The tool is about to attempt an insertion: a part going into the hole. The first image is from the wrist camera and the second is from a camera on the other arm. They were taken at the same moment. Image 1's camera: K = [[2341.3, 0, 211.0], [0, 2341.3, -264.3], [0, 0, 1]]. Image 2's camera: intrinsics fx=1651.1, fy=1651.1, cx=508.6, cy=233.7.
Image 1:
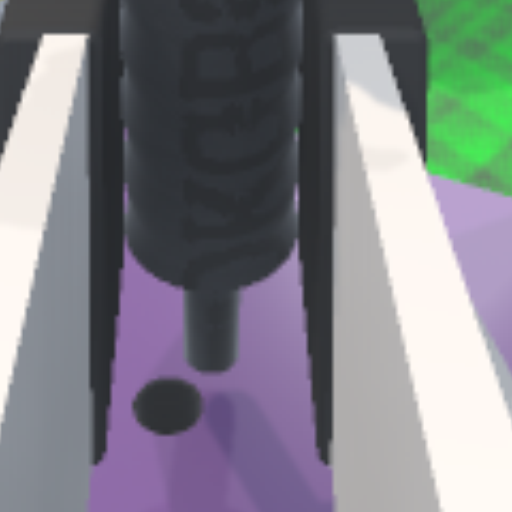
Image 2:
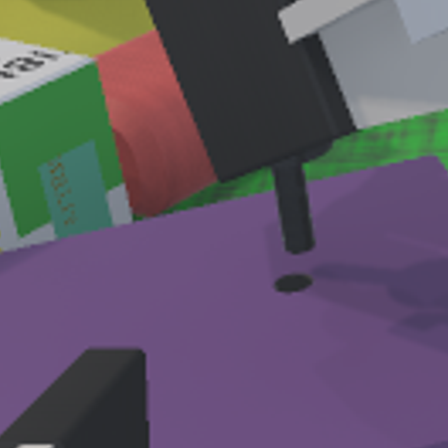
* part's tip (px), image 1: (211, 352)
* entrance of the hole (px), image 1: (167, 405)
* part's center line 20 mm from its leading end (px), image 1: (211, 152)
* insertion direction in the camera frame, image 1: [0.02, 0.80, 0.59]
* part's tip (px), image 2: (300, 247)
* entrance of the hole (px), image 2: (293, 282)
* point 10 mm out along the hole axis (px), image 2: (280, 209)
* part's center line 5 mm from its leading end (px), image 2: (294, 210)
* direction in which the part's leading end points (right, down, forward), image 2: [0.08, 0.89, 0.44]
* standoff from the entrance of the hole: 3 mm
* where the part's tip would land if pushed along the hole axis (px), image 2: (303, 267)
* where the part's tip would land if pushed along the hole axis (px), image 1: (212, 378)
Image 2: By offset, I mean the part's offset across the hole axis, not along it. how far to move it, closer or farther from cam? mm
closer, 4 mm
